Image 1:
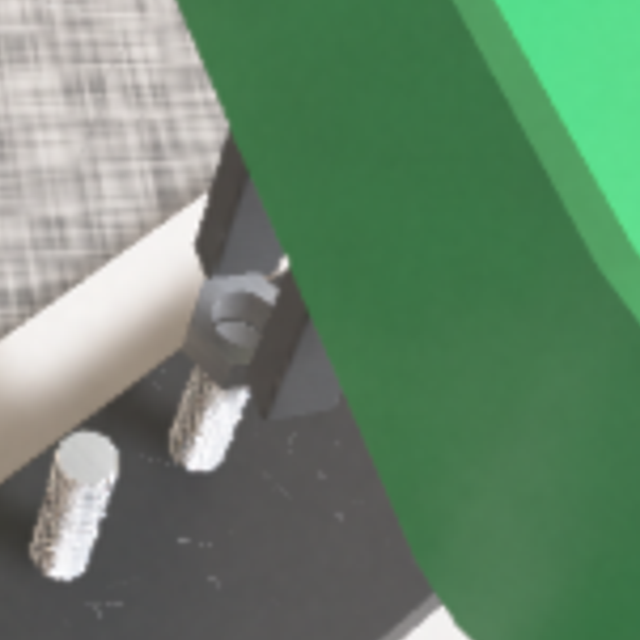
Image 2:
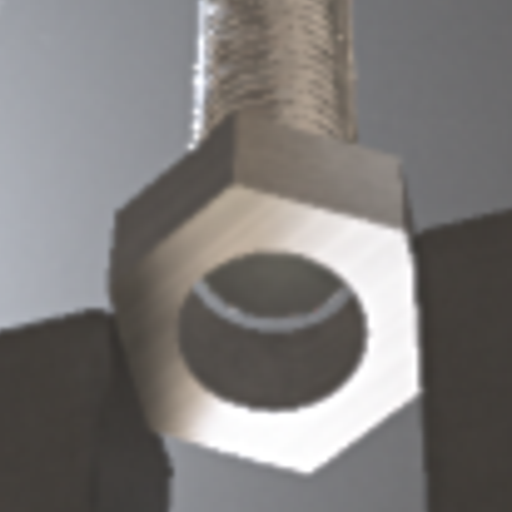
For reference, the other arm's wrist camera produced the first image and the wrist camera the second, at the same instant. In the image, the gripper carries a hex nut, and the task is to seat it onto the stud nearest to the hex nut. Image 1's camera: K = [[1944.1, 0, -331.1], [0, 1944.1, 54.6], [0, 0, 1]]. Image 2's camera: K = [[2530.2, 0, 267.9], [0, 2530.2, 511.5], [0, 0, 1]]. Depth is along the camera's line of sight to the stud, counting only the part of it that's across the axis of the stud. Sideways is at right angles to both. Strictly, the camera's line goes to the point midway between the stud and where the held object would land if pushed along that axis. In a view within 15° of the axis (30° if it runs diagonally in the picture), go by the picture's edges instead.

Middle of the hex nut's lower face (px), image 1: (235, 344)
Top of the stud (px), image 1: (235, 345)
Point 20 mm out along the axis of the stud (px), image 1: (267, 264)
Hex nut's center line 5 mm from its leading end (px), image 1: (242, 325)
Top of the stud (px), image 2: (275, 250)
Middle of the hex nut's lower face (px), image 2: (274, 252)
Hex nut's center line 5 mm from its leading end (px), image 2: (273, 311)
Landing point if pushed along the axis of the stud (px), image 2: (274, 249)
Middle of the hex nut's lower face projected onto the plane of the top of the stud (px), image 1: (235, 345)

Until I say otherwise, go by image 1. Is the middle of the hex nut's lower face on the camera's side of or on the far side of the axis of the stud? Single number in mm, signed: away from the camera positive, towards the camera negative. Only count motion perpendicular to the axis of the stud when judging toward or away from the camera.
0

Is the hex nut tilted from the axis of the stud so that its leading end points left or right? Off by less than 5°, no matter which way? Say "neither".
neither

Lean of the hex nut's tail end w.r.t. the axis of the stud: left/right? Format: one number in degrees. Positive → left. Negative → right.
1
